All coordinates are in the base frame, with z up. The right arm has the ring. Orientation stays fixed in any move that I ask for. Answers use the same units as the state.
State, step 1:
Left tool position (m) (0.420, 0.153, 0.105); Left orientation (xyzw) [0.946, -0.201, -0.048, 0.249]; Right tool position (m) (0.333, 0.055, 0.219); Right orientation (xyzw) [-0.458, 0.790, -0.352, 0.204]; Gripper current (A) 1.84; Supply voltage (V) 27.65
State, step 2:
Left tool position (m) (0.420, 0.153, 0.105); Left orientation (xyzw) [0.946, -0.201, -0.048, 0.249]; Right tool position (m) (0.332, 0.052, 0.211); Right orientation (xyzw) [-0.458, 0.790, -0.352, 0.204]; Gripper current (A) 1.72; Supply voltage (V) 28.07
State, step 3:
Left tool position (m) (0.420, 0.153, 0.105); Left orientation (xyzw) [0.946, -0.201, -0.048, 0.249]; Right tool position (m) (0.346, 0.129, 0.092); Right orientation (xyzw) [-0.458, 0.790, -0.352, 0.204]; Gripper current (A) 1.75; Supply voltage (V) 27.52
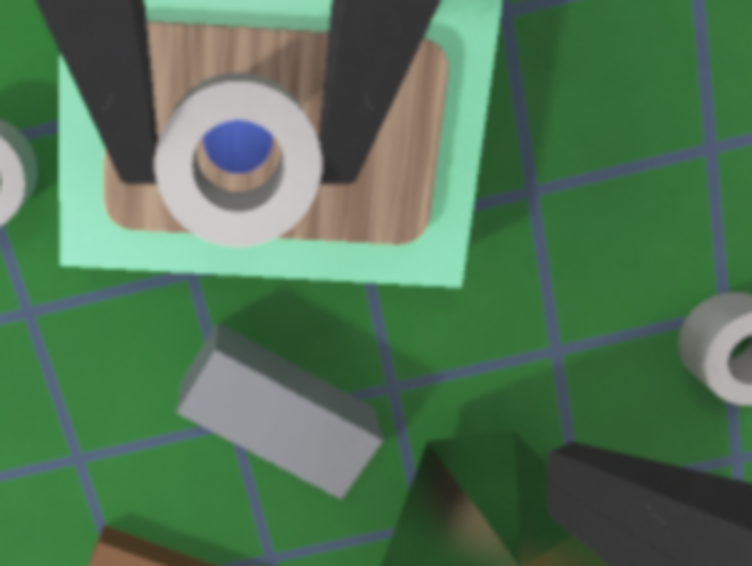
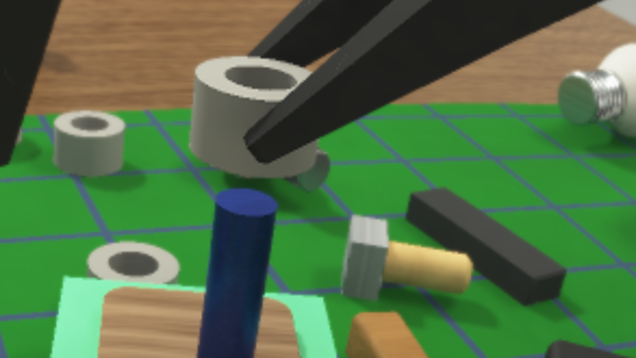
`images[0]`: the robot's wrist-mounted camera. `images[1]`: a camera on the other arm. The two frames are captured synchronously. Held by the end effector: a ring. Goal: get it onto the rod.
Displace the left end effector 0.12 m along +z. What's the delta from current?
(0.000, 0.000, 0.120)
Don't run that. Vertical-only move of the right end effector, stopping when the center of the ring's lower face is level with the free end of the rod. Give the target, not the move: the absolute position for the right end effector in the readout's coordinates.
(0.346, 0.129, 0.080)
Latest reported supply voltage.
27.52 V
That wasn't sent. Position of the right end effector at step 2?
(0.332, 0.052, 0.211)
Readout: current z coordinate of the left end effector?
0.105
